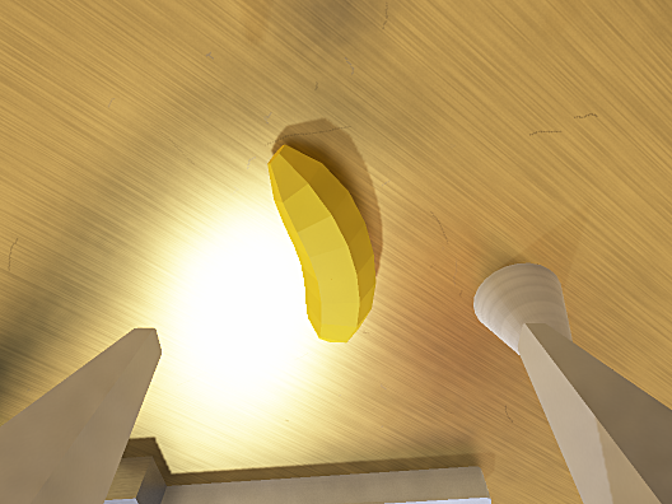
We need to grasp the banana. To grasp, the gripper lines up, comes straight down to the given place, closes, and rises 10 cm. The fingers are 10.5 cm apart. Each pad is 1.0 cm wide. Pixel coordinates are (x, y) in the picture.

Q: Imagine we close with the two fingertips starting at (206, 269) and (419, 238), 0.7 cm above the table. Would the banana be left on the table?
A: No.
